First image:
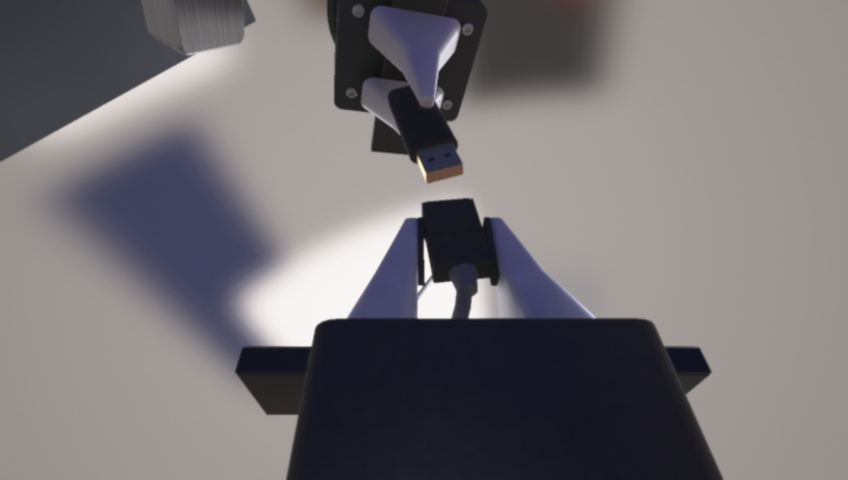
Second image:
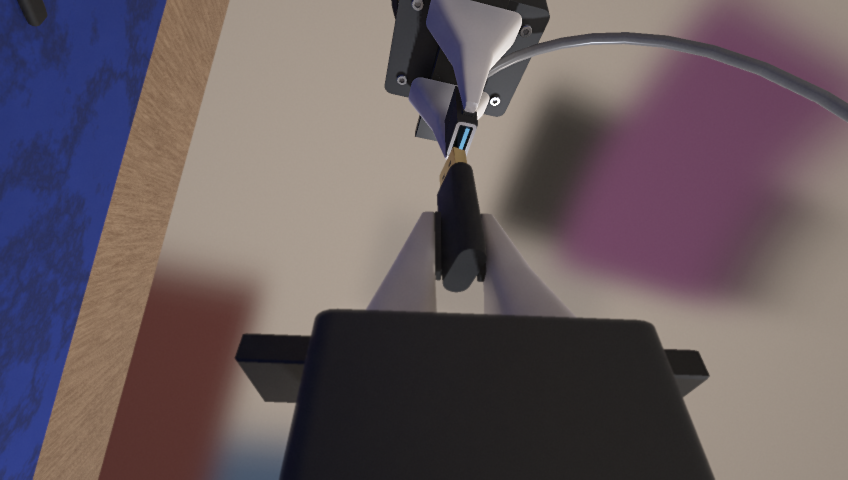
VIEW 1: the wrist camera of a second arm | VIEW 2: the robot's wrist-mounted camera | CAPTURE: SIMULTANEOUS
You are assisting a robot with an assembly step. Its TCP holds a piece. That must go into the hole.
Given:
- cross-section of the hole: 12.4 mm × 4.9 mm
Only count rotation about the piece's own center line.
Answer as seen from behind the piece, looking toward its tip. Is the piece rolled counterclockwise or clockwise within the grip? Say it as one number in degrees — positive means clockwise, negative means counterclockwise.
19
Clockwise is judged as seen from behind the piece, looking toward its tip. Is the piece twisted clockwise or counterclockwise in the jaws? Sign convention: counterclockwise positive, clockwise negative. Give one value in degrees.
-19
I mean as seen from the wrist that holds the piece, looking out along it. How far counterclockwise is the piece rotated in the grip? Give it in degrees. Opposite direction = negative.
-19
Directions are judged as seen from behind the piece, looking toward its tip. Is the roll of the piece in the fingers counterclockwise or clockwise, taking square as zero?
Clockwise
